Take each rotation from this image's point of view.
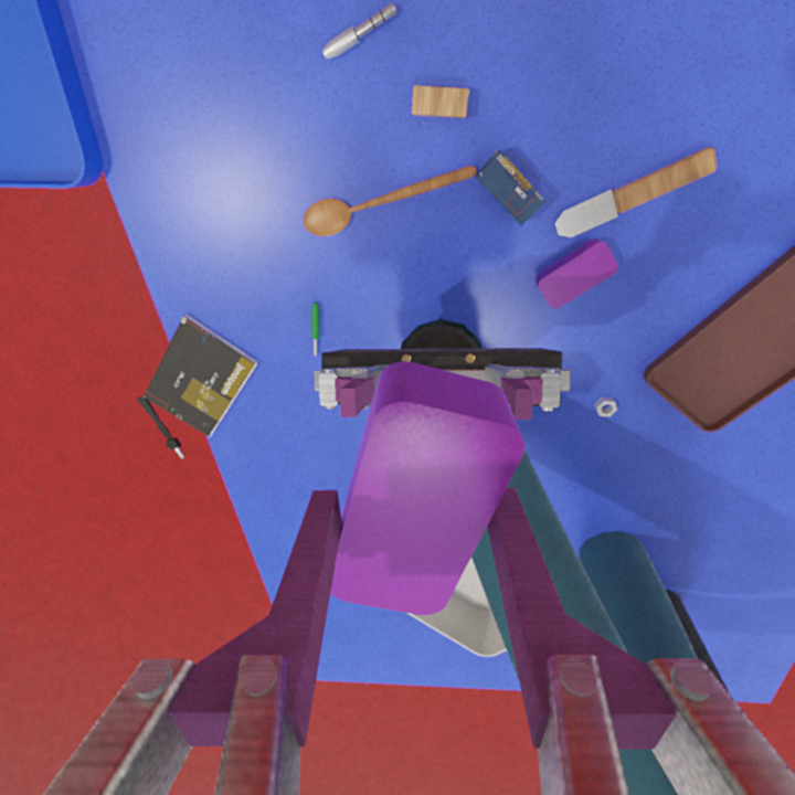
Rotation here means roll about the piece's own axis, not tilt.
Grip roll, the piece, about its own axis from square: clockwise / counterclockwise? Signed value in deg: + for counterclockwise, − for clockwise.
-17
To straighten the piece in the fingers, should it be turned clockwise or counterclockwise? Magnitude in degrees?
counterclockwise, 17 degrees
